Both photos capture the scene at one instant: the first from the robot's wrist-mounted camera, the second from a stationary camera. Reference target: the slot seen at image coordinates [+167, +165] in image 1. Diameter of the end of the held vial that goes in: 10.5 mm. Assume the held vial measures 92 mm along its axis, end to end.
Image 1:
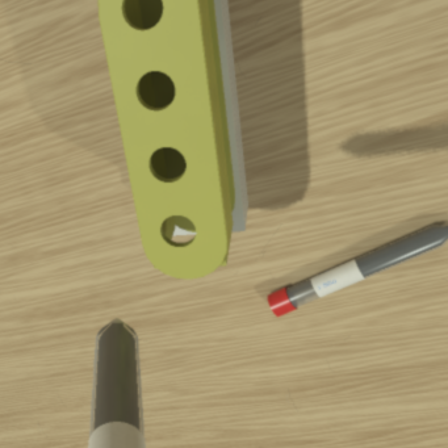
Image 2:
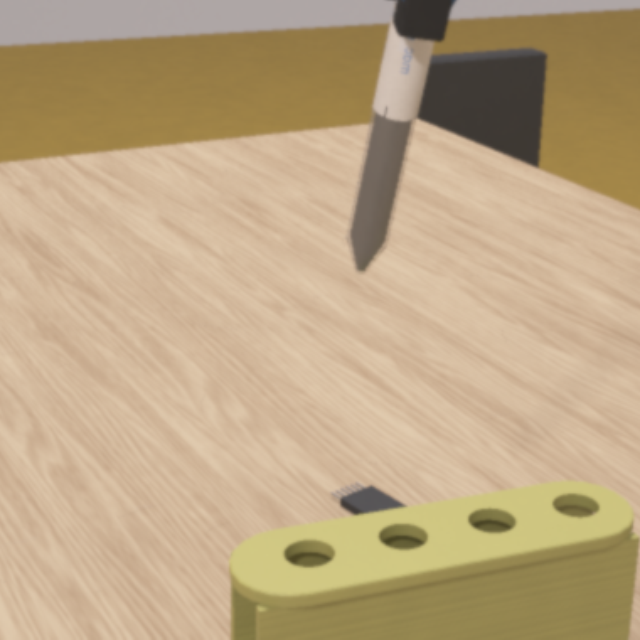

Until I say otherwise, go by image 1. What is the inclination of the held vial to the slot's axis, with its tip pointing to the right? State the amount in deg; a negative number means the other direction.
-11

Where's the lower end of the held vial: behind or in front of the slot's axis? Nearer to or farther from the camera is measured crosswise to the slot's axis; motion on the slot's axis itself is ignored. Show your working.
Image 1: tip at (116, 322), slot at (167, 165)
Image 2: tip at (360, 271), slot at (403, 536)
Let g be the gap along the axis, d the offset away from image 1's camera, and s the offset to the right in image 1
s ≈ 5.1 mm
In image 1 it looks 41.7 mm out along the axis: 0.38 g + 0.92 d - 0.03 s = 41.7
In image 2 it looks 64.7 mm out along the axis: 0.86 g + 0.07 d - 0.51 s = 64.7
Solving: g = 77.1 mm, d = 13.6 mm
Answer: Behind

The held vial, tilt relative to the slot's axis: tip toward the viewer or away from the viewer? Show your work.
Tip at (116, 322)
30 mm back along its center line: (116, 393)
If it were straight, that would be at (83, 404)
The difference has a component of 19.8 px toward the viewer
At about 3.4 px/mm, that's 19.8 / 3.4 = 5.8 mm
Its back end leans asin(5.8 / 30) = 11° that way, so its tip points away from the viewer
Answer: Away
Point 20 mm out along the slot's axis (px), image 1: (157, 186)
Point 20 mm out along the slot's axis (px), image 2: (406, 471)
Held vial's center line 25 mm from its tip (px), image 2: (378, 185)
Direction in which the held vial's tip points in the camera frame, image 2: [-0.22, 0.83, 0.51]
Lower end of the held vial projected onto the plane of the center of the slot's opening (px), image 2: (352, 540)
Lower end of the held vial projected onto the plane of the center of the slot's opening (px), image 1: (166, 201)

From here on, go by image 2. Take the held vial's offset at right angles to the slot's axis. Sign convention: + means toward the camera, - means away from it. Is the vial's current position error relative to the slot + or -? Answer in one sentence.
The error is +.
